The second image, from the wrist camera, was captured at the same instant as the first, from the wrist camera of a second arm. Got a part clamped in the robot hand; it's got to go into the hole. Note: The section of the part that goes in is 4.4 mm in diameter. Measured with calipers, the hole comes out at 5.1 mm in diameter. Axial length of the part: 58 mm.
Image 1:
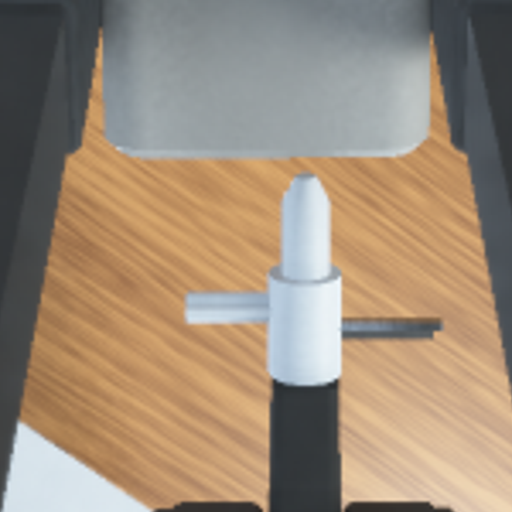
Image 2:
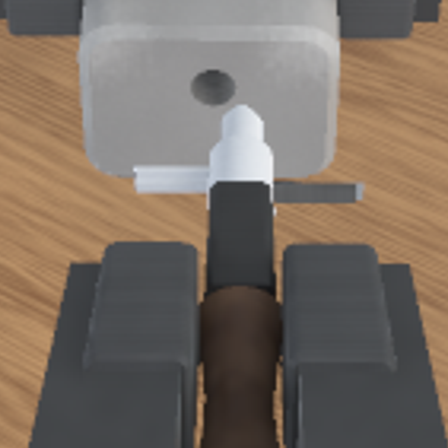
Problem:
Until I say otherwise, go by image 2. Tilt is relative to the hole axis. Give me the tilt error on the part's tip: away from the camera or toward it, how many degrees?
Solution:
Away from the camera, 5°
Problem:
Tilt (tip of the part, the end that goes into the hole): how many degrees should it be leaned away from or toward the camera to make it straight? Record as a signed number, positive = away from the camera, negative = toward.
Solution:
-5°
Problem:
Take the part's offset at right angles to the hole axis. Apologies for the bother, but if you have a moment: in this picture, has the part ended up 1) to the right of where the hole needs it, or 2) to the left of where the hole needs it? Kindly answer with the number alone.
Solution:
1
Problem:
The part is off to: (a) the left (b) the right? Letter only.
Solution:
b
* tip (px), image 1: (305, 175)
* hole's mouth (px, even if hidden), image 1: (271, 131)
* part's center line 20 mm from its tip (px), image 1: (304, 383)
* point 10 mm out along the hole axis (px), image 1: (271, 233)
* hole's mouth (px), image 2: (213, 88)
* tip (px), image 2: (241, 111)
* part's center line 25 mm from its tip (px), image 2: (240, 254)
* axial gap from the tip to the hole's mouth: 4 mm
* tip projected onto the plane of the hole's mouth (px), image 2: (241, 87)
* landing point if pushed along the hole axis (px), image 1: (305, 131)
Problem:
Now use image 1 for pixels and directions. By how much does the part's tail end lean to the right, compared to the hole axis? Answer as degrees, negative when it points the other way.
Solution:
0
